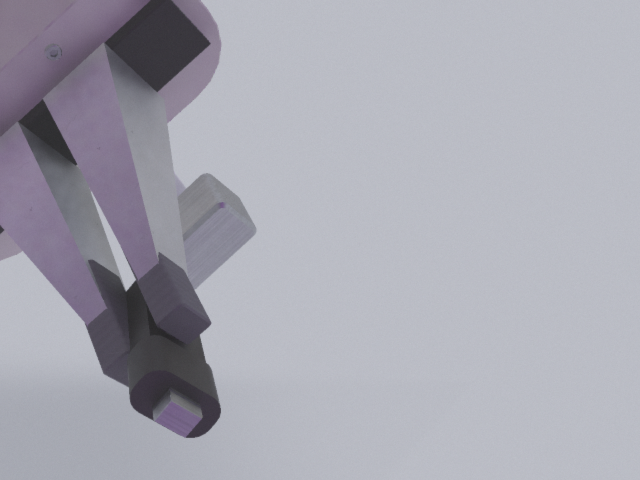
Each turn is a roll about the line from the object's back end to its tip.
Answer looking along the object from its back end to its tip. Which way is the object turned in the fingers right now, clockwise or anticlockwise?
Clockwise
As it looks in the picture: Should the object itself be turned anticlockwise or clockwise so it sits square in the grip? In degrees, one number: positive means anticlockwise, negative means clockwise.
-9
